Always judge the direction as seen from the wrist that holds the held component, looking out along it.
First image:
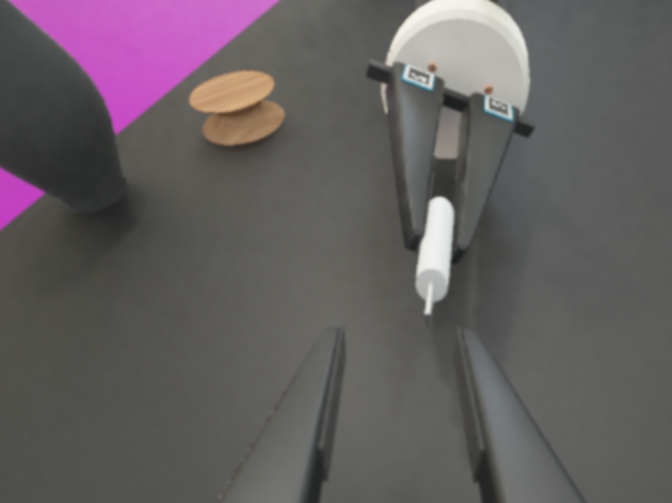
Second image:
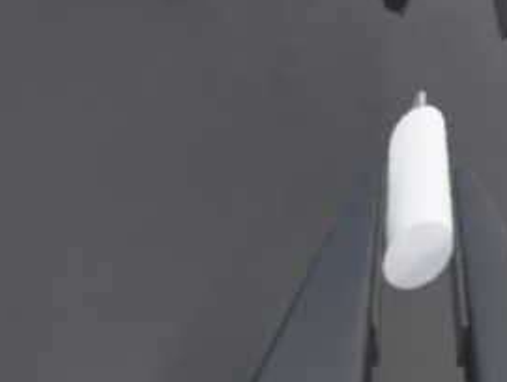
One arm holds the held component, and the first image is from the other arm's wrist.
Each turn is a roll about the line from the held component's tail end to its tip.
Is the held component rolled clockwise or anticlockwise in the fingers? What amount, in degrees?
clockwise, 21.3°
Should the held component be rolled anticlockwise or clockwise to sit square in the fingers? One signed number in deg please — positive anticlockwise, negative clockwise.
21.3
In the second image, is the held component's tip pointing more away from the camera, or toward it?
away
